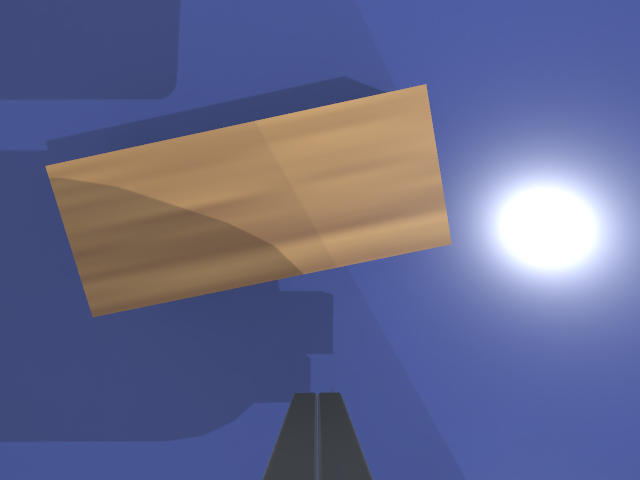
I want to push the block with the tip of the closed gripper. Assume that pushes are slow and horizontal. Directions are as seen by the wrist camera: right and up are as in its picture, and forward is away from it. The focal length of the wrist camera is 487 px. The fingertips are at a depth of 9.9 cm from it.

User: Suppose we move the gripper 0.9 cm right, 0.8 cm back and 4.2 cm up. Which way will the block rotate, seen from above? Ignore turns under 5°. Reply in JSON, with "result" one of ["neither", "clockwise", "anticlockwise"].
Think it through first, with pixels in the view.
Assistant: The push goes from (317, 414) to (367, 202).
In the view, it goes mostly up.
The center of mass is at (260, 198).
The push's line passes right of the center of mass.
Pushing up, right of the center of mass, turns it counterclockwise.
Answer: {"result": "anticlockwise"}

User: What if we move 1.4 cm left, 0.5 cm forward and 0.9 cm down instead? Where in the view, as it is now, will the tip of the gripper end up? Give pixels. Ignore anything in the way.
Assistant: (253, 449)

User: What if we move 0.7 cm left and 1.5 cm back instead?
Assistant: (273, 445)

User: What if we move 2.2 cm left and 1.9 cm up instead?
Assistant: (208, 319)
